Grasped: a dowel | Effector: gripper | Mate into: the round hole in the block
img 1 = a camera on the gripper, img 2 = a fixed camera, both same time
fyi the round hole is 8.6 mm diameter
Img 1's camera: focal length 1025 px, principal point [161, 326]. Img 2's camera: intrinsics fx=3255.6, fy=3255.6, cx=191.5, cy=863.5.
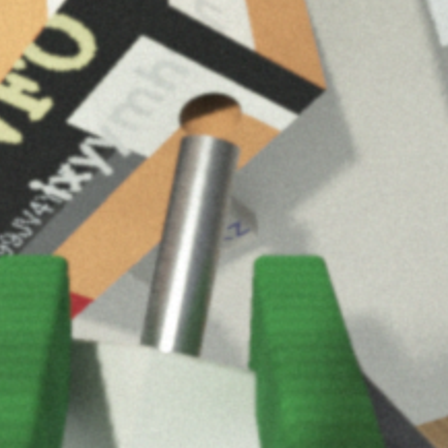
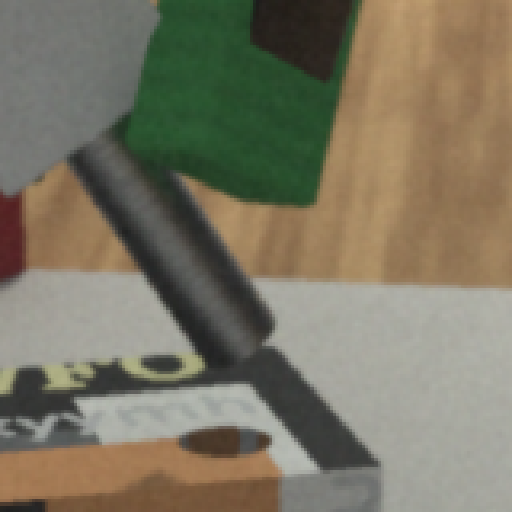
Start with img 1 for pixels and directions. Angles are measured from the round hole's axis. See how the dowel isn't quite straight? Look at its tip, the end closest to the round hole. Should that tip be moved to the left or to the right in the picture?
Left
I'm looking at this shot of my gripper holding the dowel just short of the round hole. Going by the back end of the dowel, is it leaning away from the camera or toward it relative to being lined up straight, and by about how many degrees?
Away from the camera, 27°
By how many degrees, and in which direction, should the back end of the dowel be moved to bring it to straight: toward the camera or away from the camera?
27°, toward the camera
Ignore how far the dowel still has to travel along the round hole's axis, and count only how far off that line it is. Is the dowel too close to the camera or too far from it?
Too close
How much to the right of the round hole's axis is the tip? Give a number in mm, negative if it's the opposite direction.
-0.5
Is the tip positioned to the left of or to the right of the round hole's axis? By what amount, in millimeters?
0.5 mm left
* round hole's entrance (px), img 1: [210, 115]
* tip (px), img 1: [210, 144]
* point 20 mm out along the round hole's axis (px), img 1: [229, 234]
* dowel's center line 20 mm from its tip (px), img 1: [179, 299]
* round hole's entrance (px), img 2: [225, 441]
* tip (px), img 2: [239, 340]
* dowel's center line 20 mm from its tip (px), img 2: [122, 167]
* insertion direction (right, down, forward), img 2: [0.01, 0.90, 0.45]
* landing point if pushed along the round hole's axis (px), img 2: [240, 429]
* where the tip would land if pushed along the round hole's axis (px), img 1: [203, 97]
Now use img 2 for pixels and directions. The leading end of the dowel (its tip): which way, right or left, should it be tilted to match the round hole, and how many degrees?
Left, 30°
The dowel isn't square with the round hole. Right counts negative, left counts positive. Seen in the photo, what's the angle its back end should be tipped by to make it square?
-30°
